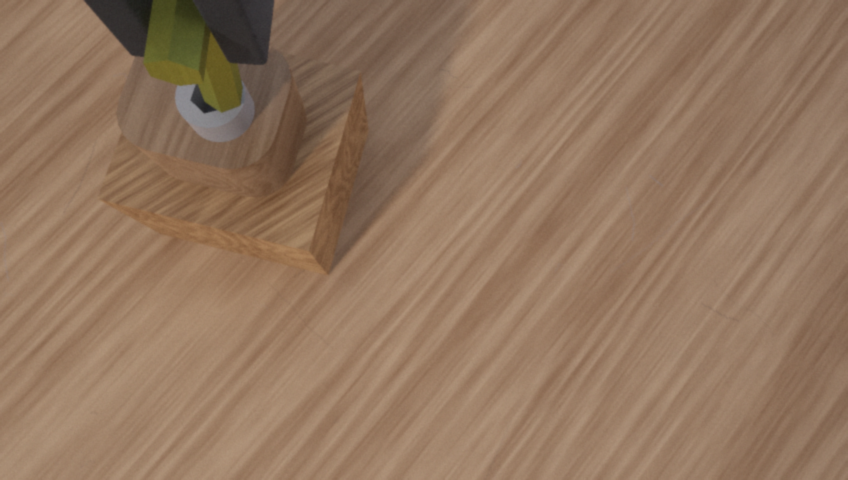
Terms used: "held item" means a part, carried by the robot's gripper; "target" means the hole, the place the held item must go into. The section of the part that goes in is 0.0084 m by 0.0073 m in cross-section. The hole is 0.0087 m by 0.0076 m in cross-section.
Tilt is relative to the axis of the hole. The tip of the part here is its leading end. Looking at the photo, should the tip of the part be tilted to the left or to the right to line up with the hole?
To the right.

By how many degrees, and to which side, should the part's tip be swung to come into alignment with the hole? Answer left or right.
9 degrees, right

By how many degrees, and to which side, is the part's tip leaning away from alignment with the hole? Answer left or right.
9 degrees, left

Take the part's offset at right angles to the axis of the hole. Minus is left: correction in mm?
-3.6 mm

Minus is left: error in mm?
3.6 mm

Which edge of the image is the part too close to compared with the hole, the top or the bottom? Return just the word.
bottom

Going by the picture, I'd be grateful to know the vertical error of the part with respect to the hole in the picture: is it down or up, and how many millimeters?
Down, 0.9 mm

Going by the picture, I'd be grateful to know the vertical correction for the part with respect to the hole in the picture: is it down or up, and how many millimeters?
Up, 0.9 mm

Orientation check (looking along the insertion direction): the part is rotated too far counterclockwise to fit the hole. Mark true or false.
True
